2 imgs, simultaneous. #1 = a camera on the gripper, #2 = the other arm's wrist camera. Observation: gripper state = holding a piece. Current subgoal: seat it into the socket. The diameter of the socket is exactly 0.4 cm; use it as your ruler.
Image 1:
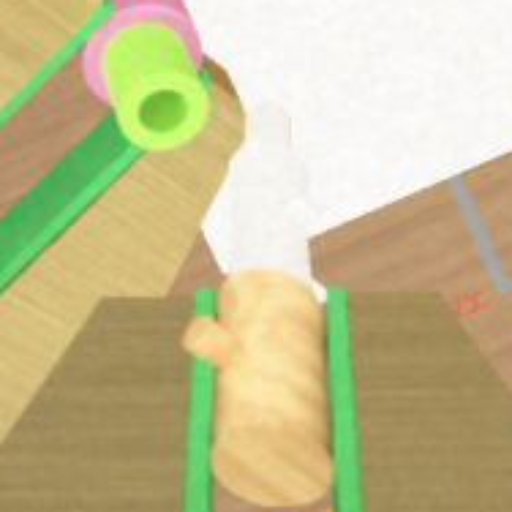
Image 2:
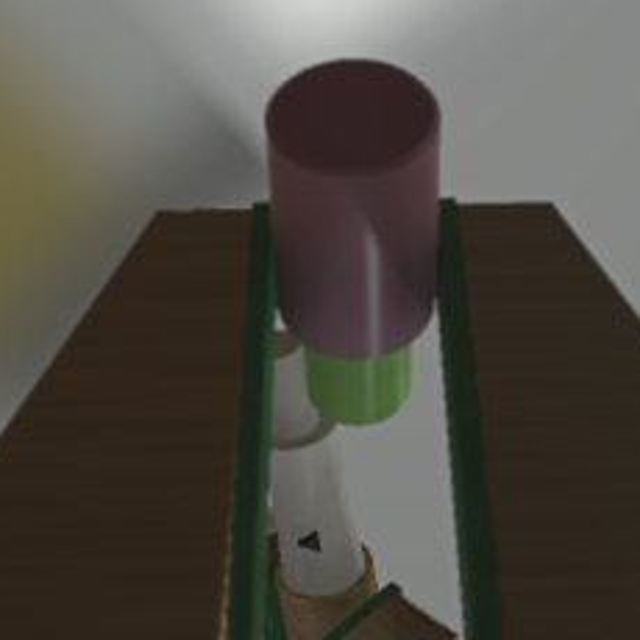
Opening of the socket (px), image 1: x=163, y=111
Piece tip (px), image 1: x=268, y=118
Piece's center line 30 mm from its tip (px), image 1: x=271, y=413
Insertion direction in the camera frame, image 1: [-0.28, -0.49, 0.82]
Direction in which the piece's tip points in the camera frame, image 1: [-0.02, -0.56, 0.83]
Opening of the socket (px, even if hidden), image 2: x=358, y=381
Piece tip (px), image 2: x=277, y=343
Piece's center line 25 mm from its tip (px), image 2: x=332, y=605
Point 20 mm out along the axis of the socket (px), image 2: x=361, y=553
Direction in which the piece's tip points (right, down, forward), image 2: [-0.15, -0.91, -0.38]
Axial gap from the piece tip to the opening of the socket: 2.5 mm
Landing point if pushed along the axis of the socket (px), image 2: x=276, y=320
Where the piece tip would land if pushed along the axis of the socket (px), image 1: x=260, y=101

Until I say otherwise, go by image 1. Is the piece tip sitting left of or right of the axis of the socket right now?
Right

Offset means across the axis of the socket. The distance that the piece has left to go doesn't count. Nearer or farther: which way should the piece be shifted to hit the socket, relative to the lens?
Nearer

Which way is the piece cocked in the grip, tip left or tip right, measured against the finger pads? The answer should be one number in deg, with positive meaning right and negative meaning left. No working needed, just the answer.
0
